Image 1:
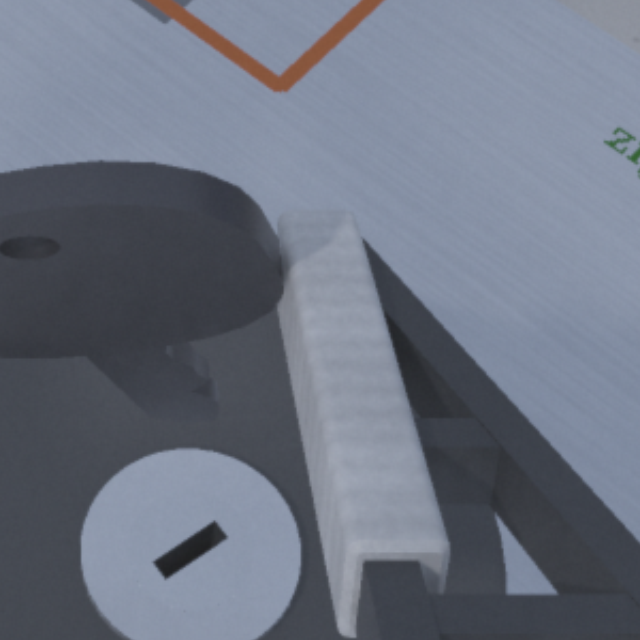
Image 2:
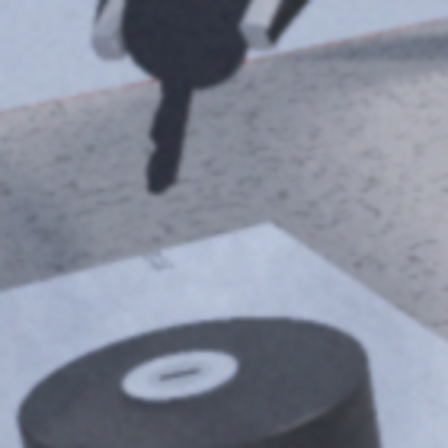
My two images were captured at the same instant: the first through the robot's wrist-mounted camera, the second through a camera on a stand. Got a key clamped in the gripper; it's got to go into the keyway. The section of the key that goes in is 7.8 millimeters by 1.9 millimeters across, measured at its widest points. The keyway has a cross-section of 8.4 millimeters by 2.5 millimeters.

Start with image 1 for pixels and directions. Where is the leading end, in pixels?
(202, 411)

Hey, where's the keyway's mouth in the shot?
(190, 549)

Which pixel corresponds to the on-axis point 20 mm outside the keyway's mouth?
(199, 477)

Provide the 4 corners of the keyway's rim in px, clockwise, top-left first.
(152, 562), (214, 520), (228, 537), (165, 580)

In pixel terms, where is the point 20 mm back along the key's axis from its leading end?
(139, 344)

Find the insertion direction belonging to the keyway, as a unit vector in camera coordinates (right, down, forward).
[0.02, 0.47, 0.88]

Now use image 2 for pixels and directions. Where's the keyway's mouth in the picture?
(180, 374)

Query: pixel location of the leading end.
(155, 193)

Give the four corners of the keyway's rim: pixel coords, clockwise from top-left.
(159, 376), (199, 368), (200, 372), (160, 380)

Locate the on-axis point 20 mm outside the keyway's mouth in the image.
(163, 283)

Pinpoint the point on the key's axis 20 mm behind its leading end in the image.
(172, 98)

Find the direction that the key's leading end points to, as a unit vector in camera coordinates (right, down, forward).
[-0.18, 0.96, 0.23]

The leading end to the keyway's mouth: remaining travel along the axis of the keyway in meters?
0.0388 m

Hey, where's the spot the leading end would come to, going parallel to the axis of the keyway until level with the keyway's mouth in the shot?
(187, 371)

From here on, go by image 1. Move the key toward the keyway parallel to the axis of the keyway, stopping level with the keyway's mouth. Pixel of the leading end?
(184, 564)

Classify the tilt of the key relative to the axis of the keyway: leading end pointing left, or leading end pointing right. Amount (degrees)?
16° right

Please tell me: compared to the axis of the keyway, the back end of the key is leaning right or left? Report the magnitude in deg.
16° left

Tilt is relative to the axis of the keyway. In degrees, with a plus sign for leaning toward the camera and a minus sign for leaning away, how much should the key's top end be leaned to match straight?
-12°

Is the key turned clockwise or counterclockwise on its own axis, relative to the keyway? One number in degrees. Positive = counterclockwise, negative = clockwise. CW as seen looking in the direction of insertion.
-34

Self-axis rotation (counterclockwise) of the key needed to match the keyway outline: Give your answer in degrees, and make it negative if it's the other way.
34

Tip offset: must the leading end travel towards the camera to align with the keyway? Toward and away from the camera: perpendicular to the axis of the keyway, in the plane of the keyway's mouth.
No

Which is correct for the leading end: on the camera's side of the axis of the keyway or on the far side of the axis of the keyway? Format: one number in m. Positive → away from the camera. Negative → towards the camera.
-0.0018
